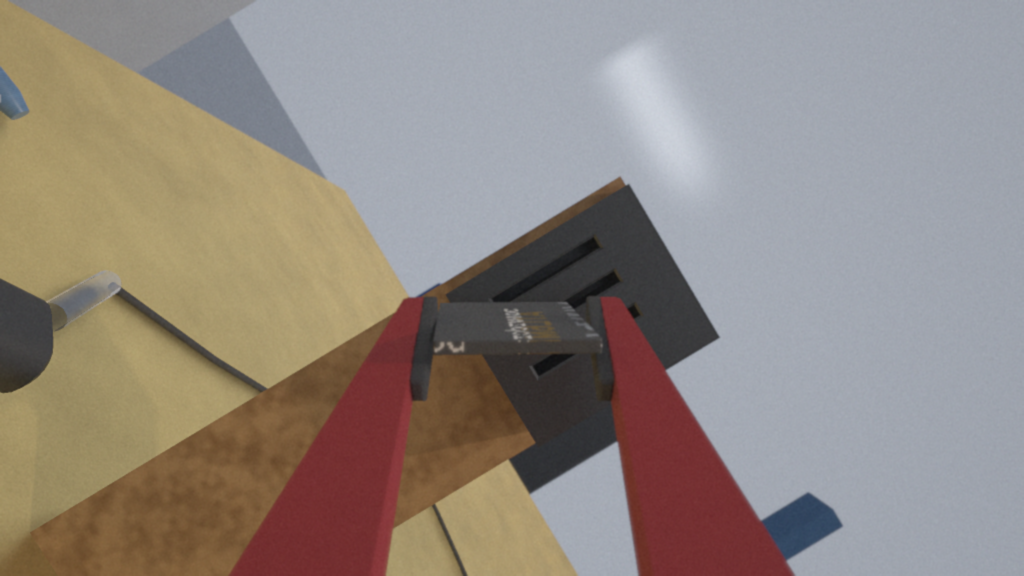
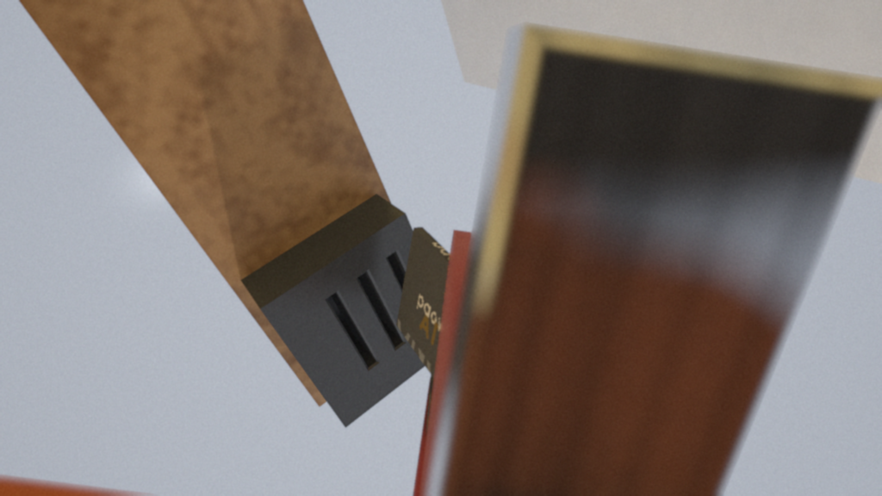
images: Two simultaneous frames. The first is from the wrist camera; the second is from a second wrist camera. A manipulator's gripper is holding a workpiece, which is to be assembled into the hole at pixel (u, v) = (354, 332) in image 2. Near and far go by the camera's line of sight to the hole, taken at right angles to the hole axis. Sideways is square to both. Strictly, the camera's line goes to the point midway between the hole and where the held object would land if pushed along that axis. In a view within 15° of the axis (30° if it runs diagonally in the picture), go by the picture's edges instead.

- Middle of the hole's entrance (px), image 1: (586, 340)
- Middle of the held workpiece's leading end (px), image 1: (503, 307)
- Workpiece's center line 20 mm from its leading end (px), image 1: (512, 329)
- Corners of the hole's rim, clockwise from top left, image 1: (532, 366), (634, 304), (641, 315), (538, 377)
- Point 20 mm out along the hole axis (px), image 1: (602, 354)
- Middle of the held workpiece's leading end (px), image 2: (408, 277)
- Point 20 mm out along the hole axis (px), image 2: (396, 381)
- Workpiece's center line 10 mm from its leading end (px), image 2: (428, 301)
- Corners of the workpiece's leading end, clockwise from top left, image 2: (413, 226), (422, 226), (404, 323), (395, 324)
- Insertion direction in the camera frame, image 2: [-0.55, -0.38, 0.74]
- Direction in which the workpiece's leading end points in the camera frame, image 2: [-0.45, -0.44, 0.78]
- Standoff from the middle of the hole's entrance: 8.0 mm
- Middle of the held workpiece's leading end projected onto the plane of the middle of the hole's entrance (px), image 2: (390, 262)
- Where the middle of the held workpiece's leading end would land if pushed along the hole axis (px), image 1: (503, 305)

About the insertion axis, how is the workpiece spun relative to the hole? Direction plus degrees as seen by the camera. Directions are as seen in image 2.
CW 31.1°

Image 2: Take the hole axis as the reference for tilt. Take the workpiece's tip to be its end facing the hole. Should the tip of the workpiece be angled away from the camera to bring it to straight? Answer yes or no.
no

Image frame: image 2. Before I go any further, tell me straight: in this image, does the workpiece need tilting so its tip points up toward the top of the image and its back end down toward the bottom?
No

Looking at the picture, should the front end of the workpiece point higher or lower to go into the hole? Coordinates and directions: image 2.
lower

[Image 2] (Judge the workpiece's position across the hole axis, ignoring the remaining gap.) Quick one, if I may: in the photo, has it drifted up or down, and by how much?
Up, 17.2 mm

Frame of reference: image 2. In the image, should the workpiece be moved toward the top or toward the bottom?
Bottom
